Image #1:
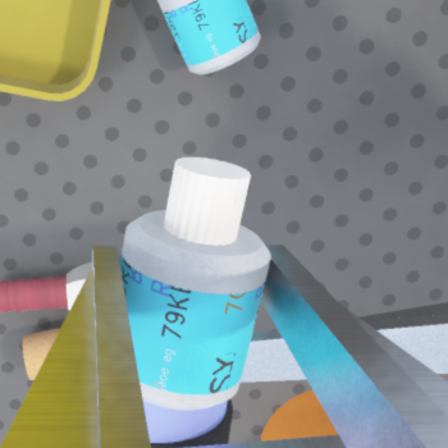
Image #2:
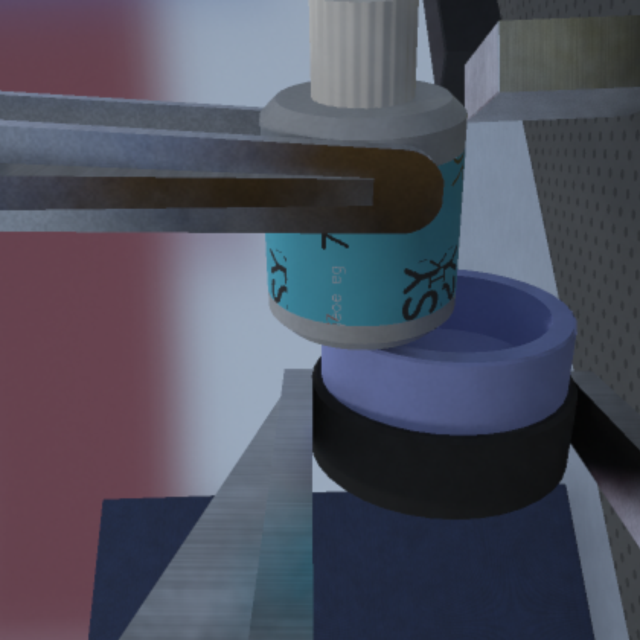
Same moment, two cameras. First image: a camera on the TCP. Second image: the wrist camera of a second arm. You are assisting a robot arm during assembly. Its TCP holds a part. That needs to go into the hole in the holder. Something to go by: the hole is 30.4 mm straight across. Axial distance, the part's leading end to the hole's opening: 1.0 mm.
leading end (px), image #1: [169, 376]
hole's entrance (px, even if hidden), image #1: [144, 348]
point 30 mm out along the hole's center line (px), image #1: [158, 215]
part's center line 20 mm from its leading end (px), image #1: [188, 284]
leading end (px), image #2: [361, 312]
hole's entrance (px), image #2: [447, 309]
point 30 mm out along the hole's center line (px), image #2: [464, 102]
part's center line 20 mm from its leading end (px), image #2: [362, 177]
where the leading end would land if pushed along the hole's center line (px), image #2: [360, 318]
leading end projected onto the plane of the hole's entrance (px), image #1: [169, 381]
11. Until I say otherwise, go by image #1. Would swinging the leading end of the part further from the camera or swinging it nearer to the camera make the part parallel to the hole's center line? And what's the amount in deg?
1 degree nearer
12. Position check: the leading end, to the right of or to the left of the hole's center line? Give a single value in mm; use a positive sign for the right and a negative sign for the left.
+5.7
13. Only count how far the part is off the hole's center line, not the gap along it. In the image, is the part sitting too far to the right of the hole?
Yes
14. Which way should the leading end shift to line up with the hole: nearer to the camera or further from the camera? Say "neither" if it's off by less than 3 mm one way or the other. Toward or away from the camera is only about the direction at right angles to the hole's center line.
further
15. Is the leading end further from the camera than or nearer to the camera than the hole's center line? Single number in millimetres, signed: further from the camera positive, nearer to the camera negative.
-12.4
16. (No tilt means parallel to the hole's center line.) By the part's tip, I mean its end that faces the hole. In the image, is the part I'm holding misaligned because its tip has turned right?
No
